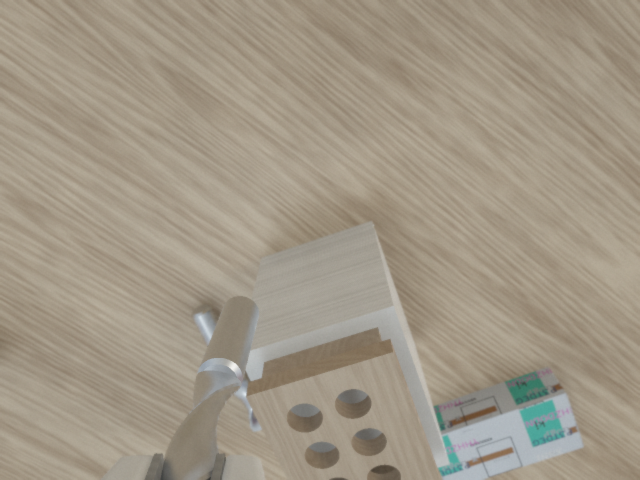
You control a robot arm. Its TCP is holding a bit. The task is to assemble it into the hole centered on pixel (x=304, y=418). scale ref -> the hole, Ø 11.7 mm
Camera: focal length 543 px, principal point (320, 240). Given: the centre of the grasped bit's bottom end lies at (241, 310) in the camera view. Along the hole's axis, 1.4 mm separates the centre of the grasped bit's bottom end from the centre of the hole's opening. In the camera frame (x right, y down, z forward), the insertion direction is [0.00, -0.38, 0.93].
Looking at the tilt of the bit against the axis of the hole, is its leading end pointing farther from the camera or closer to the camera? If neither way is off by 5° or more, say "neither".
neither
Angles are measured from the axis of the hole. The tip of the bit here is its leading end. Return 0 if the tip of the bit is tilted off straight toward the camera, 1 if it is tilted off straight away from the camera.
1
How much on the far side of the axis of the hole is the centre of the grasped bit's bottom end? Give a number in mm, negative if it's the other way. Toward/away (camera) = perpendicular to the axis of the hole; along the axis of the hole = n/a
-37
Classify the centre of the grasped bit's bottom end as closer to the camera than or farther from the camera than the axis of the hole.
Closer
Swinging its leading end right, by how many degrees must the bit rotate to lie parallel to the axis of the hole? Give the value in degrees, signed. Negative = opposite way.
-1
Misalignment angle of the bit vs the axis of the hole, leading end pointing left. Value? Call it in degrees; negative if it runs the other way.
-1
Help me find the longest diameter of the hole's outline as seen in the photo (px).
36 px
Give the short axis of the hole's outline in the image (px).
29 px
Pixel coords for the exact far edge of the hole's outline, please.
(302, 432)
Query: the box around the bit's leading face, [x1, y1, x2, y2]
[226, 297, 255, 323]
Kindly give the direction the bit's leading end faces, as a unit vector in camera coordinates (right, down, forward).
[0.01, -0.33, 0.94]
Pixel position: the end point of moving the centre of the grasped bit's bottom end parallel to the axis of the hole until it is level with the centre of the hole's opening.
(242, 308)
